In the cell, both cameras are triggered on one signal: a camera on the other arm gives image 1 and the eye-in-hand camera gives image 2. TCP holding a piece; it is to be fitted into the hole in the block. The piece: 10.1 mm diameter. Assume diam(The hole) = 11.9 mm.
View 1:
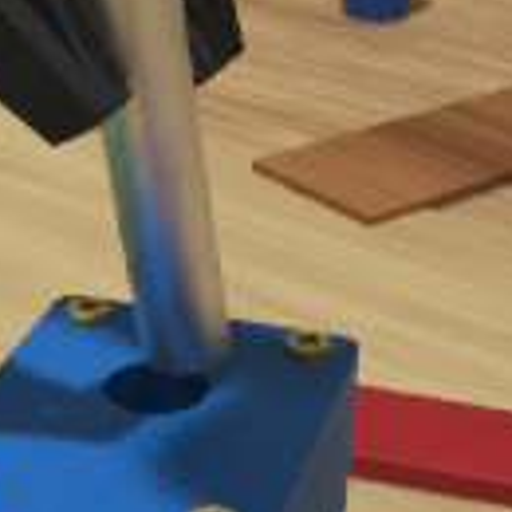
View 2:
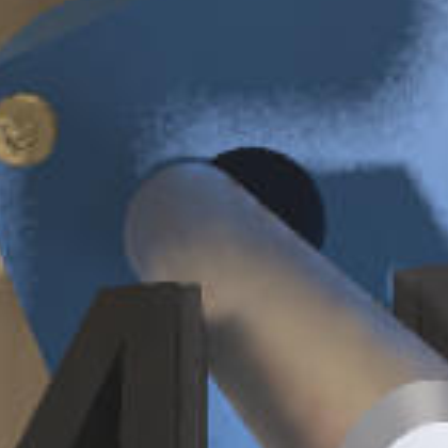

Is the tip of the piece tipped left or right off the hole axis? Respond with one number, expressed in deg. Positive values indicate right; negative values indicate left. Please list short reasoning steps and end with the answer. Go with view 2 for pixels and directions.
Tip at [184, 226]
50 mm back along its center line: [360, 416]
If it were straight, that would be at [141, 428]
The difference has a component of 218.6 px right
At about 18.95 px/mm, that's 218.6 / 18.95 = 11.5 mm
Its back end leans asin(11.5 / 50) = 13° that way, so its tip points left
Final answer: -13

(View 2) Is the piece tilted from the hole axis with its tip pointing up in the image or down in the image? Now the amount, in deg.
0°

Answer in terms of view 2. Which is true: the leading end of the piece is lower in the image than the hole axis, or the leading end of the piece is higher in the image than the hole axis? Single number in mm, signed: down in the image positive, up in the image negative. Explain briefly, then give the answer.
Tip at [184, 226], hole at [250, 223]
Gap along the axis ≈ 2.0 mm
Pushed straight in, it lands at [185, 221]
Its miss has a component of 3.0 px up in the image
Scale that way ≈ 13.09 px/mm
Offset = 3.0 / 13.09 = 0.2 mm
Final answer: -0.2

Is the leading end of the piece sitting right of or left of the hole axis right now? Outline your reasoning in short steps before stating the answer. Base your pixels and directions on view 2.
Tip at [184, 226], hole at [250, 223]
Gap along the axis ≈ 2.0 mm
Pushed straight in, it lands at [185, 221]
Its miss has a component of 65.2 px left
Scale that way ≈ 12.61 px/mm
Offset = 65.2 / 12.61 = 5.2 mm
Final answer: left
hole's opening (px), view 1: [156, 387]
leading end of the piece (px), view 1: [188, 356]
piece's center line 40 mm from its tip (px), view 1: [134, 35]
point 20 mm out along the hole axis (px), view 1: [157, 221]
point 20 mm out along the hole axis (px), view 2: [247, 284]
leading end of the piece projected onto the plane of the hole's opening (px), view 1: [188, 371]

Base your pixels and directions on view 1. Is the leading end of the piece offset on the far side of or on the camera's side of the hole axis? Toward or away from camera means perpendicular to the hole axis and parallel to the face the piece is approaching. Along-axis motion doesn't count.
far side
